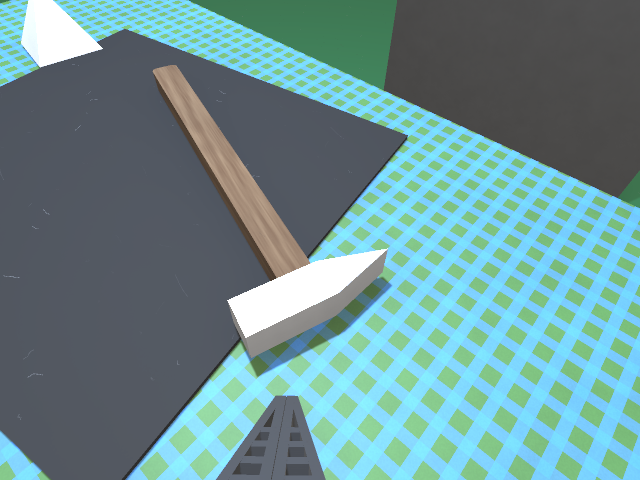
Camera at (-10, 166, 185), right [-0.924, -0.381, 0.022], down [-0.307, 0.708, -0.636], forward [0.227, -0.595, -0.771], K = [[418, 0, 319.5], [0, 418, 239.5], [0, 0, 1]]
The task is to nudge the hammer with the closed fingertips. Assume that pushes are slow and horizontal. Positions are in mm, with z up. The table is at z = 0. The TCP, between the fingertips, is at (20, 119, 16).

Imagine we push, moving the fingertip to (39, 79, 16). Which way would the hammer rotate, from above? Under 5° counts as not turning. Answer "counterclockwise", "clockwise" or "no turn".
no turn
